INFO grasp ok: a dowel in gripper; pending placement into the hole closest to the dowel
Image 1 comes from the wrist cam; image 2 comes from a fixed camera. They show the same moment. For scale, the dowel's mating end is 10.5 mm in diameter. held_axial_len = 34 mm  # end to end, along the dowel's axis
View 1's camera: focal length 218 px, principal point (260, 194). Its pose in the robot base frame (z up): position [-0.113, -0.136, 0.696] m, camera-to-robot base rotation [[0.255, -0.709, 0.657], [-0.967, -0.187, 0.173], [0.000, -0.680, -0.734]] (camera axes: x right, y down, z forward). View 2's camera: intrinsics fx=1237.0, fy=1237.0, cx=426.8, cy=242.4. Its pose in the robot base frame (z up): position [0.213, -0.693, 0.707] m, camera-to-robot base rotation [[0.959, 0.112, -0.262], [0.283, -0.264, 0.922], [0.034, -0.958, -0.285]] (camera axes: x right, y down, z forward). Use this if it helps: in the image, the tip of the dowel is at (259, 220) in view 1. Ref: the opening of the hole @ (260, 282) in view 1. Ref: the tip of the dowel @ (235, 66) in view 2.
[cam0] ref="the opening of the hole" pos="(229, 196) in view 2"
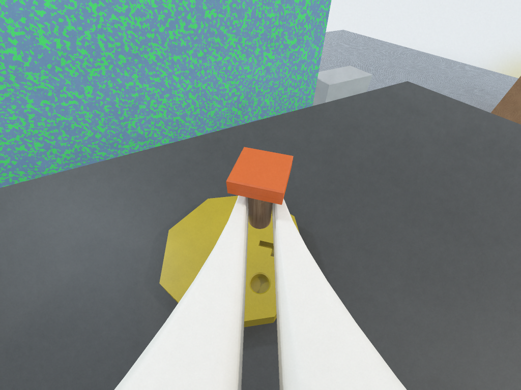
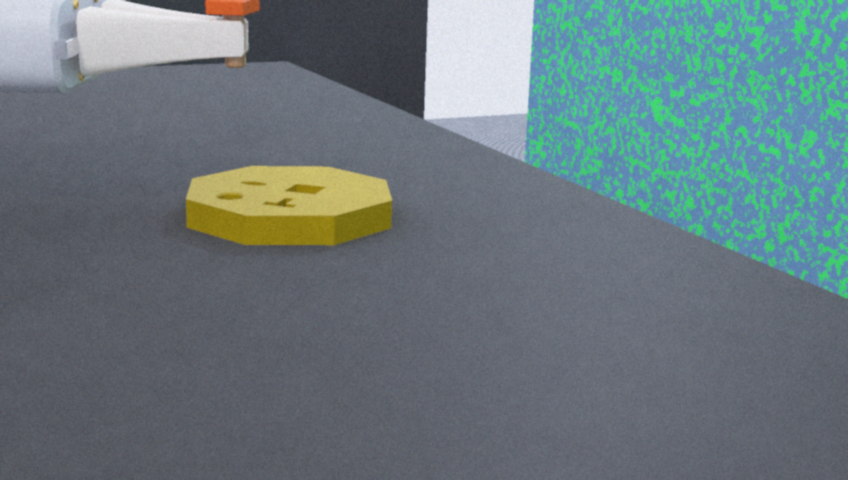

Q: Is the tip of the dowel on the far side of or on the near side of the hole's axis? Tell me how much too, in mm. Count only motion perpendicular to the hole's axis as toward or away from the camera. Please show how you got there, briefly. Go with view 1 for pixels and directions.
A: View 1: leading end at (259, 220), hole at (260, 282)
View 2: leading end at (235, 66), hole at (229, 196)
Let g be the gap along the axis, d the offset away from view 1's camera, and s the offset to the right in view 1
s ≈ 0.0 mm
In view 1 it looks 27.5 mm out along the axis: 0.36 g + 0.93 d = 27.5
In view 2 it looks 65.4 mm out along the axis: 0.97 g - 0.04 d - 0.25 s = 65.4
Solving: g = 67.6 mm, d = 3.4 mm
Answer: 3.4 mm to the far side
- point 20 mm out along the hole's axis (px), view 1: (259, 270)
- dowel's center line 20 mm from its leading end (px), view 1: (260, 192)
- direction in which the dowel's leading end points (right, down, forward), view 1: [-0.03, 0.66, 0.75]
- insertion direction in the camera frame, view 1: [0.00, 0.68, 0.73]
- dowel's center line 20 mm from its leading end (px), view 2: (233, 26)
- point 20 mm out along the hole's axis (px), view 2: (229, 158)
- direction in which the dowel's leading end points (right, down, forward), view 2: [0.00, 0.95, 0.31]
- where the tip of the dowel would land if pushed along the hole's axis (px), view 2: (236, 196)
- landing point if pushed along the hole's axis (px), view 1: (259, 277)
